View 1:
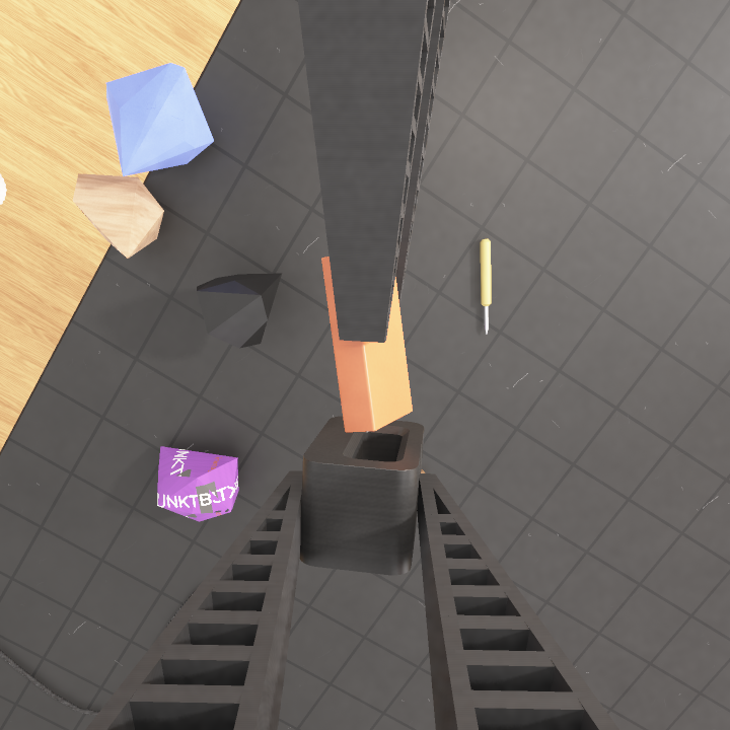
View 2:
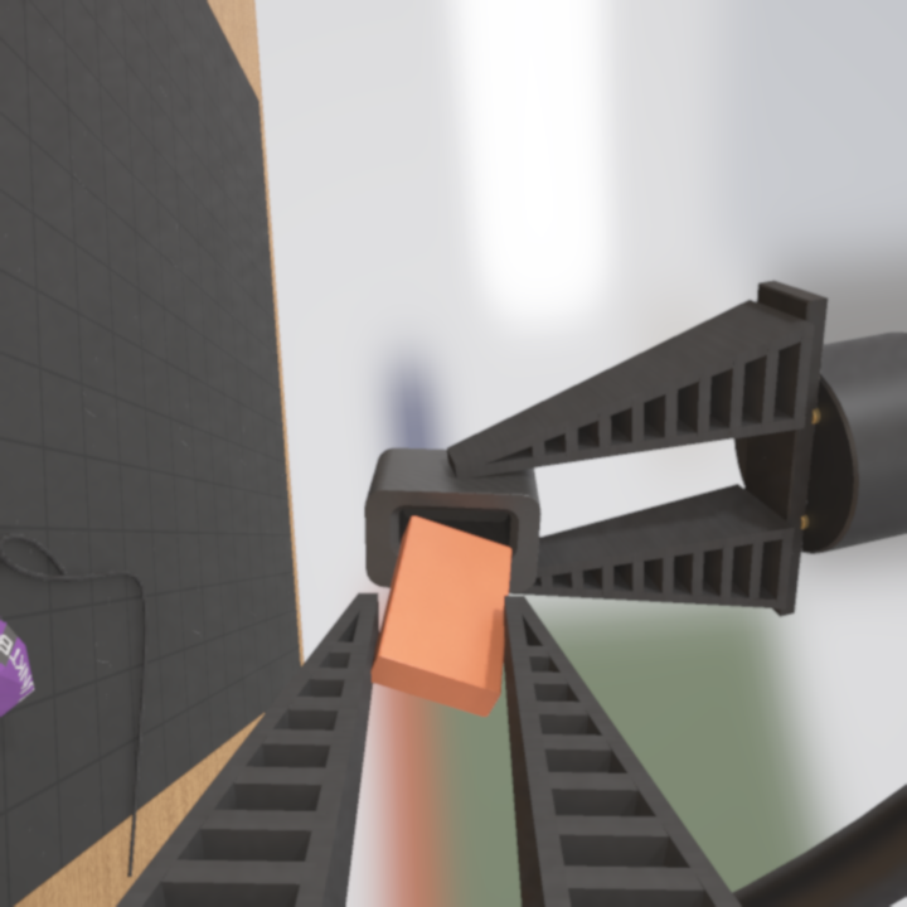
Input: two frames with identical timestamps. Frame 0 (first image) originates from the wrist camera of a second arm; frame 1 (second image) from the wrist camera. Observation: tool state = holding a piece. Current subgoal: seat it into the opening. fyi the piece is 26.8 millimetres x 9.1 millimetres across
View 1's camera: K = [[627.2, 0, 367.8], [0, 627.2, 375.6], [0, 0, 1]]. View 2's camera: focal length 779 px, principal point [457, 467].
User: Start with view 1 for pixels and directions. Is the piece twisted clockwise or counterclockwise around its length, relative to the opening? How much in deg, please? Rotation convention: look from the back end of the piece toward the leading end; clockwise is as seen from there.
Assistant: 18.1° clockwise

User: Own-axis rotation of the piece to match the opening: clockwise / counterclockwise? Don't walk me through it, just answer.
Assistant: counterclockwise

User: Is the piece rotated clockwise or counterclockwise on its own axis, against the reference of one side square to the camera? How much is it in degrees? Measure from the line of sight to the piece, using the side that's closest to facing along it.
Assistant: 25.8° clockwise

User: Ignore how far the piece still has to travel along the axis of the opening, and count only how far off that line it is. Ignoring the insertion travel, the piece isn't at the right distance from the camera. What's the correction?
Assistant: Move it farther from the camera.

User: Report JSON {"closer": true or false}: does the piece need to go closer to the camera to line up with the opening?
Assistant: {"closer": false}

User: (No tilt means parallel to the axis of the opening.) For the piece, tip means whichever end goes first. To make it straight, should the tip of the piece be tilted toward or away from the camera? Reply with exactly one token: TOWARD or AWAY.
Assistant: AWAY

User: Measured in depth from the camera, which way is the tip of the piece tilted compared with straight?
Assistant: Toward the camera

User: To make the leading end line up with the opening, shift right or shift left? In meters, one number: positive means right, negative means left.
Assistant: -0.0003

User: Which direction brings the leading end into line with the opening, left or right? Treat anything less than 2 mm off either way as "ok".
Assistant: ok

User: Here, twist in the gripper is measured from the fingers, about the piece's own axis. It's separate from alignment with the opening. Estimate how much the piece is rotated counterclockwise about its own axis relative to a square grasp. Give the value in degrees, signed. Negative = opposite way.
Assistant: -17.3

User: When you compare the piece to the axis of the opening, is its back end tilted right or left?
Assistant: left

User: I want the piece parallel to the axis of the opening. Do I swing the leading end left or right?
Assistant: left
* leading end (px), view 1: [380, 421]
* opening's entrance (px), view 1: [378, 441]
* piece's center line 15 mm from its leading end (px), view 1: [373, 367]
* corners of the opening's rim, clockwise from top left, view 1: [364, 425], [403, 428], [395, 460], [349, 455]
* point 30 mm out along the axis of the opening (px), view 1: [384, 334]
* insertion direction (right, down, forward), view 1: [-0.05, 0.98, 0.20]
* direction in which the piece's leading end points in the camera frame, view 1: [0.13, 0.99, 0.10]
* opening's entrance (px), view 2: [454, 533]
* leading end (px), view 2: [456, 544]
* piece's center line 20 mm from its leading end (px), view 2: [447, 600]
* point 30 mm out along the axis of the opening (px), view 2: [450, 598]
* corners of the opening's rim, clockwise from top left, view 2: [397, 511], [511, 515], [509, 555], [397, 551]
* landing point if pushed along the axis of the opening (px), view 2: [457, 532]
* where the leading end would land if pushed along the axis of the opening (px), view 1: [379, 442]
